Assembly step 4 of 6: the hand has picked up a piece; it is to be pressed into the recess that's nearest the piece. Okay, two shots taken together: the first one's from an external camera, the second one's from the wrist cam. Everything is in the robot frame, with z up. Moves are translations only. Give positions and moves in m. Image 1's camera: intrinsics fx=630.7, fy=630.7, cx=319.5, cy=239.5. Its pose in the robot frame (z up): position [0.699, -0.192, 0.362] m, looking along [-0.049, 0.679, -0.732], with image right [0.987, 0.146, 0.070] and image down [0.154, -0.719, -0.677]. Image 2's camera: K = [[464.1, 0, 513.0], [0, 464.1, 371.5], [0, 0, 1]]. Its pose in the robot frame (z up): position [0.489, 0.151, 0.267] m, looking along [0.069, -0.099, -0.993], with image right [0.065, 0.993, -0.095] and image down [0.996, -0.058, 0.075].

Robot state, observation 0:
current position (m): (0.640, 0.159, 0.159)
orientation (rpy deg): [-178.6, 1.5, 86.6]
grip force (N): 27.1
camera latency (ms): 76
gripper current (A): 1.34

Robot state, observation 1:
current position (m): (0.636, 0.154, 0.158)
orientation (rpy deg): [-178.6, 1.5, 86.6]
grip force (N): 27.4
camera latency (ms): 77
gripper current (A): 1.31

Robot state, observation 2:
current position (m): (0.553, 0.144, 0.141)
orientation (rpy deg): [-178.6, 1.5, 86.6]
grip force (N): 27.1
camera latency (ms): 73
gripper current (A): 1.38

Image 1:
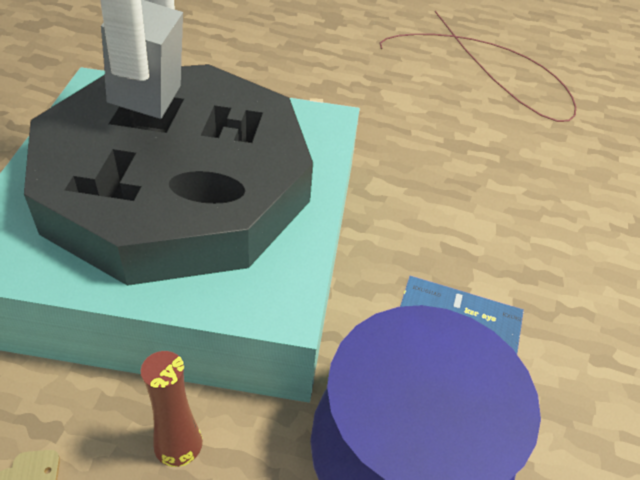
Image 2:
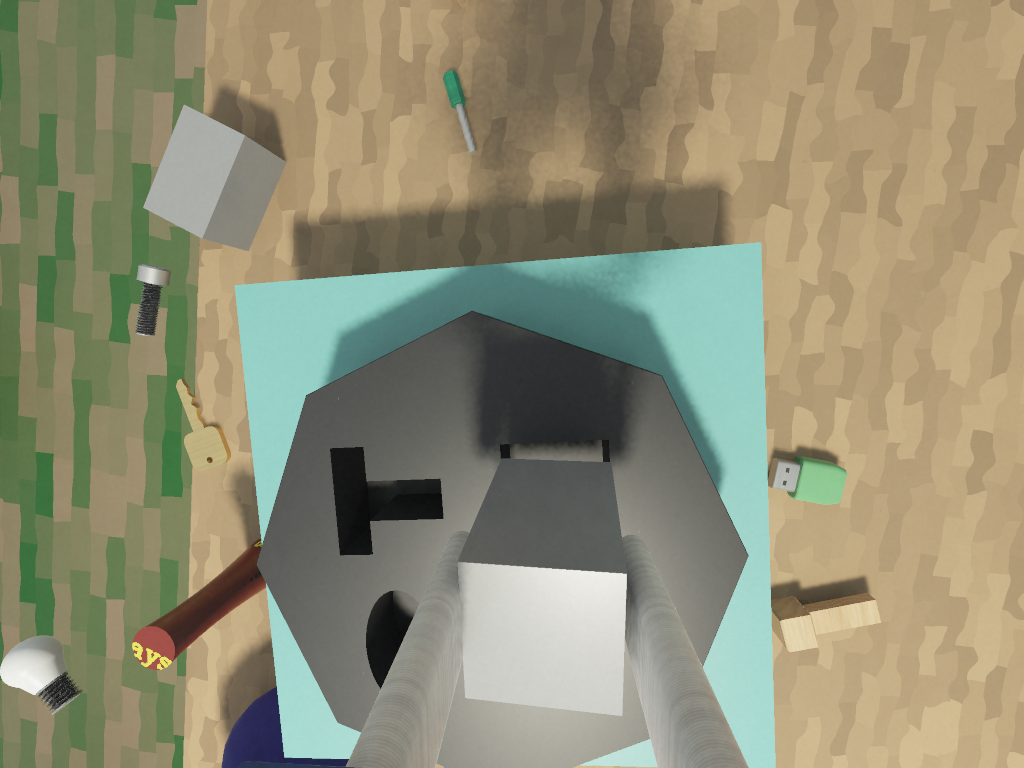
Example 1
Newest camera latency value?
73 ms
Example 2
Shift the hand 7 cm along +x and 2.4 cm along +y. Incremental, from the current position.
(0.070, 0.024, 0.000)
